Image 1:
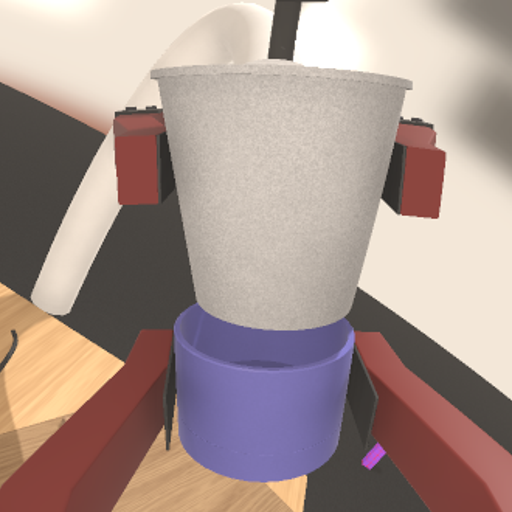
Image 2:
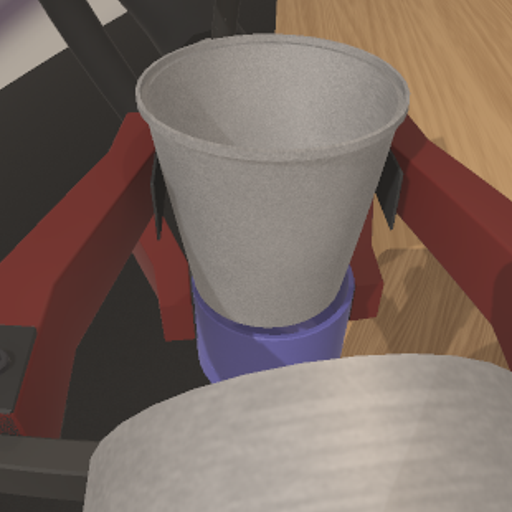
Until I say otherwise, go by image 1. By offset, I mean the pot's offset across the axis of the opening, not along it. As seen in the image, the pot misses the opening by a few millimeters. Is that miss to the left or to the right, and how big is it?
To the right, 2.2 mm
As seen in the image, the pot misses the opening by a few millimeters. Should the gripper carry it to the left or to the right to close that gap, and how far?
To the left, 2.2 mm
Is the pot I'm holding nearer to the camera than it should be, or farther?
It's farther than it should be.
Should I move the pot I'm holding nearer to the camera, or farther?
I should move it nearer.
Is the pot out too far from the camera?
Yes
